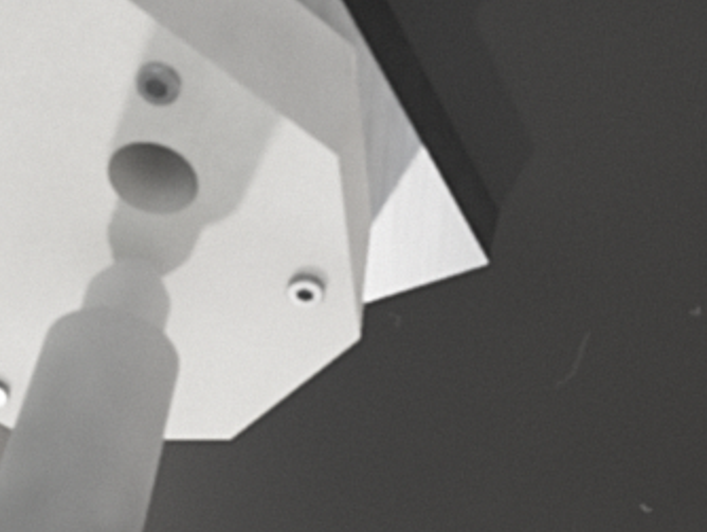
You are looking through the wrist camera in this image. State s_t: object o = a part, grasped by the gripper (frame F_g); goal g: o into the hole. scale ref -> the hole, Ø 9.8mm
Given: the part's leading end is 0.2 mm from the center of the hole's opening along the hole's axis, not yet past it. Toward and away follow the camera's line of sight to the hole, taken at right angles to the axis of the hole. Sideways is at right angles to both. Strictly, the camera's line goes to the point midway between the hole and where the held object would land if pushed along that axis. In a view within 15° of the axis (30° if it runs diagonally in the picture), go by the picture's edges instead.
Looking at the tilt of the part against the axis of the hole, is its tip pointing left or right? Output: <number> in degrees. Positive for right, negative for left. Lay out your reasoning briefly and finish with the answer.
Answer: Tip at (136, 272)
30 mm back along its center line: (77, 477)
If it were straight, that would be at (74, 475)
The difference has a component of 3.8 px right
At about 10.48 px/mm, that's 3.8 / 10.48 = 0.4 mm
Its back end leans asin(0.4 / 30) = 1° that way, so its tip points left
Answer: -1

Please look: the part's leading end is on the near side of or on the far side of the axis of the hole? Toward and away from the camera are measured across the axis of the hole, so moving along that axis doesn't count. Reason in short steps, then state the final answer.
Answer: Tip at (136, 272), hole at (152, 179)
Gap along the axis ≈ 0.2 mm
Pushed straight in, it lands at (137, 271)
Its miss has a component of 92.4 px to the far side
Scale that way ≈ 6.63 px/mm
Offset = 92.4 / 6.63 = 13.9 mm
Answer: far side
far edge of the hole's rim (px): (142, 211)
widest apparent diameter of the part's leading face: 46 px
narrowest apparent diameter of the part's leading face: 31 px
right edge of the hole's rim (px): (197, 194)
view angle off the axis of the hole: 40 degrees
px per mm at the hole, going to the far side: 7.1
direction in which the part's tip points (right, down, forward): [0.02, -0.74, 0.67]
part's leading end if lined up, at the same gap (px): (152, 180)
